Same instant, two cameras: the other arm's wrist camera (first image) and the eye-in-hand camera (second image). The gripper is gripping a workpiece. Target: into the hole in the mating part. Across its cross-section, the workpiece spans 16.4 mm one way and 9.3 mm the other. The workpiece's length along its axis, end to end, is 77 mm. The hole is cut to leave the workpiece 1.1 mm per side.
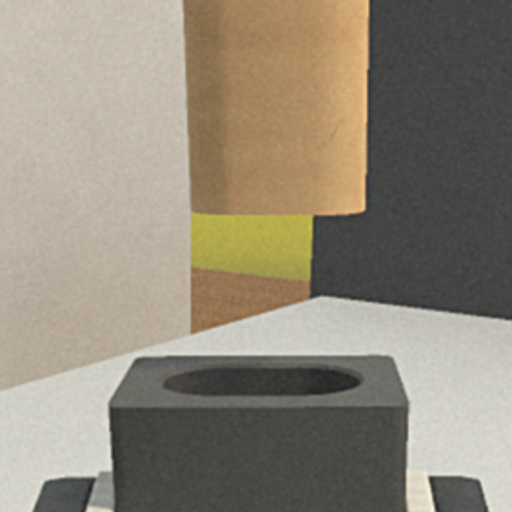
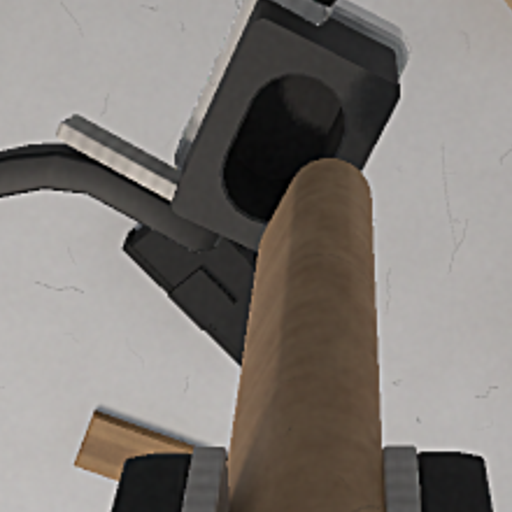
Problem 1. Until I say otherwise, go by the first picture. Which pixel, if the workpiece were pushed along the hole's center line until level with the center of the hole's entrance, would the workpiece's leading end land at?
(278, 365)
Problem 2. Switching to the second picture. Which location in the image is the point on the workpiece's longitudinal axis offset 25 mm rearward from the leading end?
(309, 319)
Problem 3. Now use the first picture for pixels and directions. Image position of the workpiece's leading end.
(277, 209)
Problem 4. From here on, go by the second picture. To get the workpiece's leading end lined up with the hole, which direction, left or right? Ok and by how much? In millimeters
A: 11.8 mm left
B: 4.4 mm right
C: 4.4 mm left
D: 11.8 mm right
C
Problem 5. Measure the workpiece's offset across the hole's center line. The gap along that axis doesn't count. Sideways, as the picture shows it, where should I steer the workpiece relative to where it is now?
Further left
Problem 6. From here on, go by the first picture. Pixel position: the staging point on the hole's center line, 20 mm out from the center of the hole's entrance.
(257, 155)
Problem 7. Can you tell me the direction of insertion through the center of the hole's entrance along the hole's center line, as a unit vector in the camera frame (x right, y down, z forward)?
[0.01, 0.94, 0.35]
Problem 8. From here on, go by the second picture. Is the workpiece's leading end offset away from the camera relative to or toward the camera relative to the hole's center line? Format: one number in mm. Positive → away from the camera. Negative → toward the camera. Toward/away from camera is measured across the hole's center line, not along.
3.3
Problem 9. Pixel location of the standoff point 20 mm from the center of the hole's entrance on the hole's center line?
(275, 209)
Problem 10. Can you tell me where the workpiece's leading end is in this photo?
(314, 225)
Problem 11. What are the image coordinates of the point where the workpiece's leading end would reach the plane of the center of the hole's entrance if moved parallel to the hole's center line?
(317, 181)
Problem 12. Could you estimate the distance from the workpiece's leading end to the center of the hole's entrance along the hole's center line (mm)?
14.8
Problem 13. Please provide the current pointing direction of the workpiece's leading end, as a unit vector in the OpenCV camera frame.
[0.01, -0.51, 0.86]
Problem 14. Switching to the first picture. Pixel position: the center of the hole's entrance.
(261, 378)
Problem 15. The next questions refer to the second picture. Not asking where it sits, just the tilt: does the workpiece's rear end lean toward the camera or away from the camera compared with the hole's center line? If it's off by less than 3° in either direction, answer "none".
none
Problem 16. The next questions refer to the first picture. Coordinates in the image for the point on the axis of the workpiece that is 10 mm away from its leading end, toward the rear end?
(276, 95)
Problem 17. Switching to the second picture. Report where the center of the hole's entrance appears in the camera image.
(283, 151)
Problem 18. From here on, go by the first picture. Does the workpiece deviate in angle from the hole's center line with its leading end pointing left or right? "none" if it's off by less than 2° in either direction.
none
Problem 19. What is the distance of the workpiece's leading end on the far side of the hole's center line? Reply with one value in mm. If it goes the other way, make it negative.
5.3
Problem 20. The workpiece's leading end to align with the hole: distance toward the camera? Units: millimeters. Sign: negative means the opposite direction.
5.3
